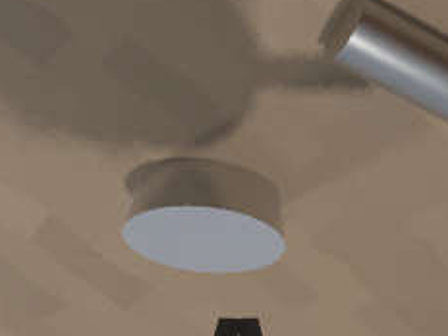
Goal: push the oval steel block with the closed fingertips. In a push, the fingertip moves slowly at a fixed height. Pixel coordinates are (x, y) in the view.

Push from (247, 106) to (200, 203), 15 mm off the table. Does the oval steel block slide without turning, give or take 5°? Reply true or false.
false
